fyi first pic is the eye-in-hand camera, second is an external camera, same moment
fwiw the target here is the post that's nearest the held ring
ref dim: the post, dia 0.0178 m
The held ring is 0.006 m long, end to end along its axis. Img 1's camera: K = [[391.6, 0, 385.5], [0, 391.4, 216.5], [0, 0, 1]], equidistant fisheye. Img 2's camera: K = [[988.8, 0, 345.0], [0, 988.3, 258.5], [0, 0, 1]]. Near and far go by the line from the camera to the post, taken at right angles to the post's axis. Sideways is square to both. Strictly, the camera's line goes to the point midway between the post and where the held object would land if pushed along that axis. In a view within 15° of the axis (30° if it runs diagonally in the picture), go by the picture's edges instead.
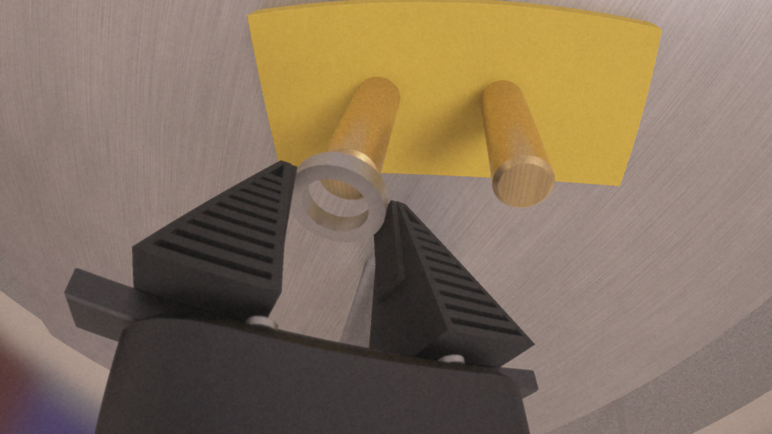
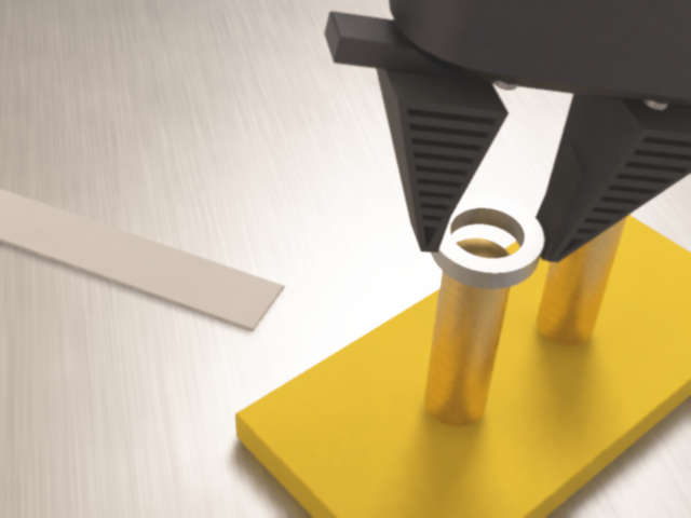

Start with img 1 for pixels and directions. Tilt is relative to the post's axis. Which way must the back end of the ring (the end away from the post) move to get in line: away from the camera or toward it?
Toward it

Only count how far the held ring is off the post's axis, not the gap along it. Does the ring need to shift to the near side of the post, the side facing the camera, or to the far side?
near
